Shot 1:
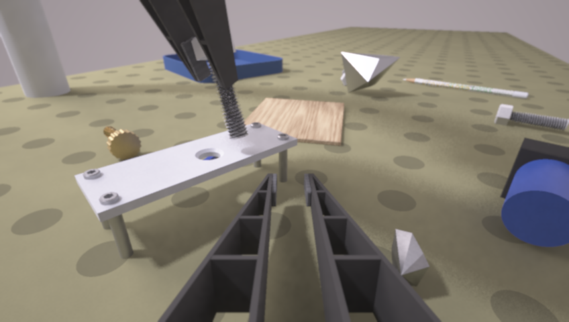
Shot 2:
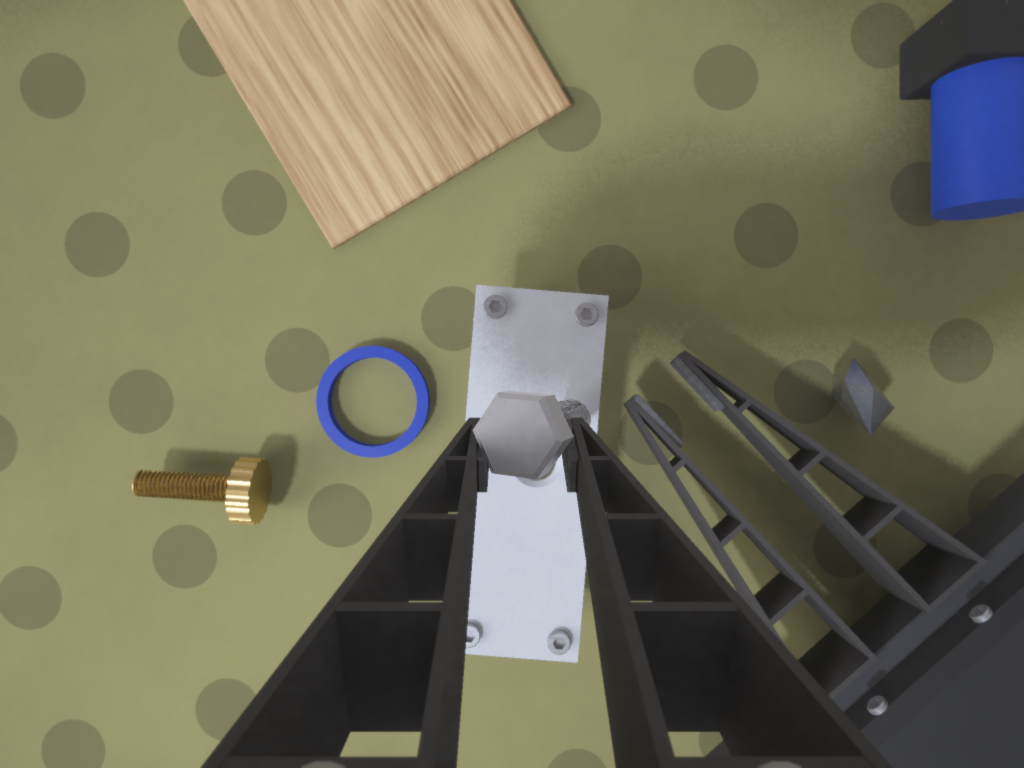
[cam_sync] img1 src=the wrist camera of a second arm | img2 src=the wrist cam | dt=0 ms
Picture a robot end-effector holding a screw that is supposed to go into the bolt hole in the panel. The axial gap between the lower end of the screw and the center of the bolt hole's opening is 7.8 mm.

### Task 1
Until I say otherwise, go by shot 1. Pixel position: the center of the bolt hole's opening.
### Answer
[209, 153]
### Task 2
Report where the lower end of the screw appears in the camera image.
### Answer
[239, 137]
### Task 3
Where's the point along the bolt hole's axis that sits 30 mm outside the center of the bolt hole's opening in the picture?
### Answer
[202, 92]
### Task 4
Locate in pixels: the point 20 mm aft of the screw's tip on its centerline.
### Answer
[227, 95]
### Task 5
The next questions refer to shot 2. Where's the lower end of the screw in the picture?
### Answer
[572, 418]
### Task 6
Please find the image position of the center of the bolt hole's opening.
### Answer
[536, 461]
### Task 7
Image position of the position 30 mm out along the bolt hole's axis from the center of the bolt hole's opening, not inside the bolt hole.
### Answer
[542, 479]
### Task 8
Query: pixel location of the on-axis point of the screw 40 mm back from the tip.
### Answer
[526, 432]
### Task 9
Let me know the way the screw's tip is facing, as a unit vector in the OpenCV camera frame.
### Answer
[0.31, -0.03, 0.95]
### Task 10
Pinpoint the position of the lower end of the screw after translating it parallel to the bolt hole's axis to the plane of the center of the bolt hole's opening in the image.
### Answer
[569, 416]
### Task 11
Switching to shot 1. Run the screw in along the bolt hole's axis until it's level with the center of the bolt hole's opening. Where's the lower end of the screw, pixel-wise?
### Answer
[240, 151]
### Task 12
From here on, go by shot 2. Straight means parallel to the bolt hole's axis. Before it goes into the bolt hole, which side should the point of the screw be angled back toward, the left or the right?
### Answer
It should be angled back toward the left.
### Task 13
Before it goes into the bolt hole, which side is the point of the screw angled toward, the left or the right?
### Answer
It's angled toward the right.
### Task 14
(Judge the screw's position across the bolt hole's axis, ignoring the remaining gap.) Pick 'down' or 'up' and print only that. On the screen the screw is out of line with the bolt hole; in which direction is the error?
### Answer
up
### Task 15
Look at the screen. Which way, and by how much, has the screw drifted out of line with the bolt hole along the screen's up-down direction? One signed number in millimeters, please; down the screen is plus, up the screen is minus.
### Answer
-11.9 mm
